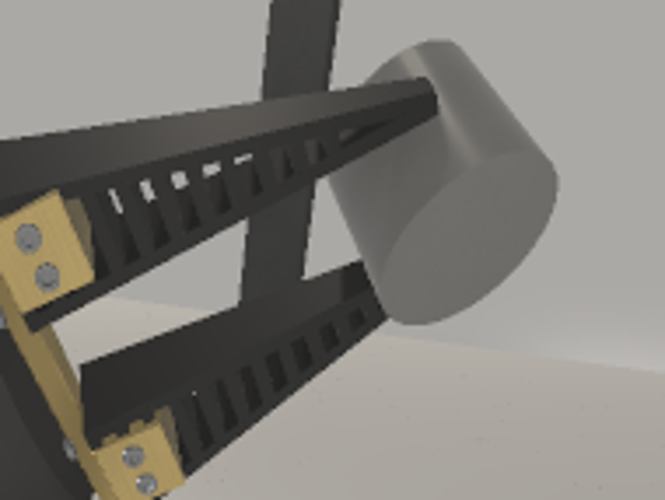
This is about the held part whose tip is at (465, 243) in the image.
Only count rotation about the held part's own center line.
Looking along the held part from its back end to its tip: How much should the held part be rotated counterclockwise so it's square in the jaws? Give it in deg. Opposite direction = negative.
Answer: +23

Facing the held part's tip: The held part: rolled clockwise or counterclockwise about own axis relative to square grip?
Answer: Counterclockwise

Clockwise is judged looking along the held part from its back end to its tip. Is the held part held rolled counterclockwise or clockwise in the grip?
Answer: Clockwise
